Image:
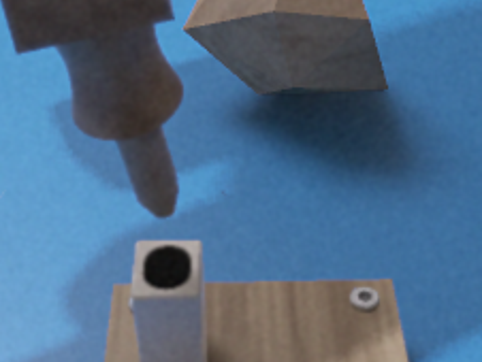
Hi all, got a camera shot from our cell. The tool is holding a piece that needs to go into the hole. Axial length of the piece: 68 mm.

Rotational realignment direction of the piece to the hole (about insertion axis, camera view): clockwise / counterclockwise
clockwise

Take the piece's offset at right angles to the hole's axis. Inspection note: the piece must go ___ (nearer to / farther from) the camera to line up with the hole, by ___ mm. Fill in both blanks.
Nearer to, 3.1 mm

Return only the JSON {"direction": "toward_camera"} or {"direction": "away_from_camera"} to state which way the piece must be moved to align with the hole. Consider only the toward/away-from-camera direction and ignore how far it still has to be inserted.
{"direction": "toward_camera"}

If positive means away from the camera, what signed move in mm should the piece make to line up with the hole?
-3.1 mm

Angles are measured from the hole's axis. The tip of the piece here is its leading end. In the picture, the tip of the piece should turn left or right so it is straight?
left
